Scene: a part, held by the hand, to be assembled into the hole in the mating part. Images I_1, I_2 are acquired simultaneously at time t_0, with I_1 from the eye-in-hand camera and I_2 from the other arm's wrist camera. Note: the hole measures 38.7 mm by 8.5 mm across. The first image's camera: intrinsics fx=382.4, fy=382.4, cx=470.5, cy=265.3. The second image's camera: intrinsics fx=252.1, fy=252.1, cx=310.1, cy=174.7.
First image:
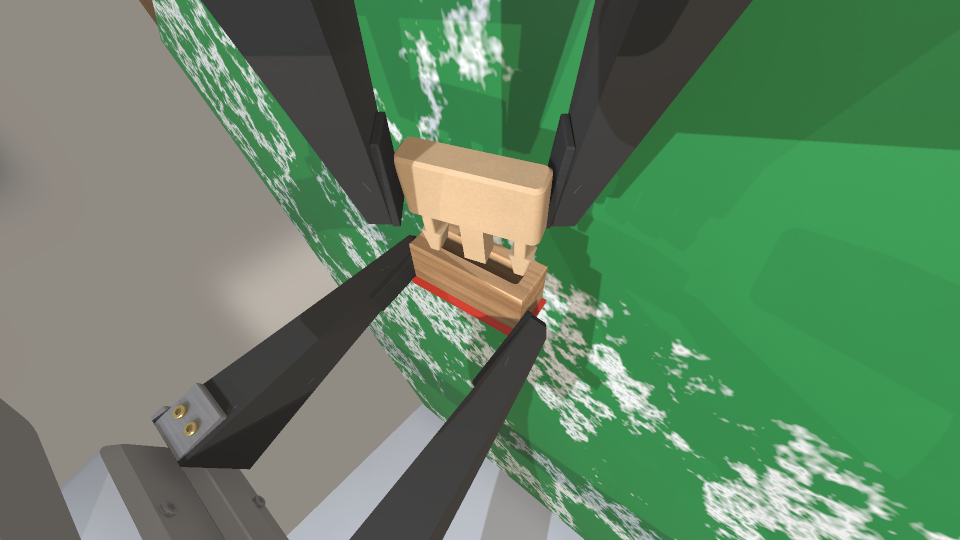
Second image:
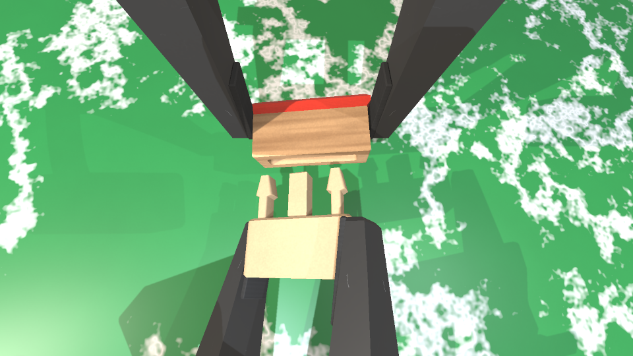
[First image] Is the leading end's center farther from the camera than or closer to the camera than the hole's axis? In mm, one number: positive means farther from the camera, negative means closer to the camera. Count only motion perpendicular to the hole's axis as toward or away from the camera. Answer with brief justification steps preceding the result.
The first image: leading end at (479, 253), hole at (476, 254)
The second image: leading end at (301, 174), hole at (312, 160)
Let g be the gap along the axis, d the offset away from the first image's camera, and s the offset to the right in the first image
s ≈ 1.2 mm
In the first image it looks 0.4 mm out along the axis: 0.67 g + 0.74 d = 0.4
In the second image it looks 6.0 mm out along the axis: 0.96 g + 0.22 d + 0.19 s = 6.0
Solving: g = 7.4 mm, d = -6.2 mm
Final answer: -6.2

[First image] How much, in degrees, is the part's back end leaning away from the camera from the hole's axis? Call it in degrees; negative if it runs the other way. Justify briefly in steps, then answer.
If it were straight, the part would be seen about 42° from end-on
It's seen about 36° from end-on
Its back end leans 42 - 36 = 6° closer to the camera, so its leading end points farther from the camera
Final answer: -6

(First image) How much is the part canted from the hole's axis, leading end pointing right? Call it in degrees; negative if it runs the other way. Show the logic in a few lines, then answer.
Leading end at (479, 253)
30 mm back along its center line: (472, 189)
If it were straight, that would be at (477, 180)
The difference has a component of 5.9 px left
At about 3.65 px/mm, that's 5.9 / 3.65 = 1.6 mm
Its back end leans asin(1.6 / 30) = 3° that way, so its leading end points right
Final answer: 3

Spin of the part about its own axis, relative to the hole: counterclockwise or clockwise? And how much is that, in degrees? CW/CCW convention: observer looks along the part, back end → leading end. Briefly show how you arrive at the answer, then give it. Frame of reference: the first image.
Across its leading end, its midline runs from (434, 239) to (527, 267)
Matched to the hole, that would run from (439, 233) to (523, 275)
So it's rolled about 11° counterclockwise
Final answer: 11° counterclockwise

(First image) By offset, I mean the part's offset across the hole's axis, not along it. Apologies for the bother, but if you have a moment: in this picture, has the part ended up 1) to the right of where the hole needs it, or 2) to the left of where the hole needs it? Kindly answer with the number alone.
1

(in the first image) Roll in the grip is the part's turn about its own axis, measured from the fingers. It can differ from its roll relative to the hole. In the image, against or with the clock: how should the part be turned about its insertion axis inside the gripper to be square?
against the clock
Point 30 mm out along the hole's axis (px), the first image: (473, 188)
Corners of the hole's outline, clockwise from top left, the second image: (266, 159), (357, 154), (356, 160), (271, 165)
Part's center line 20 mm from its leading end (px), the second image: (300, 223)
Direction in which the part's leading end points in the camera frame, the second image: [0.01, -0.94, 0.35]
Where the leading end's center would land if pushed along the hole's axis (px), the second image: (300, 157)
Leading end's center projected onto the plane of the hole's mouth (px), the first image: (479, 267)
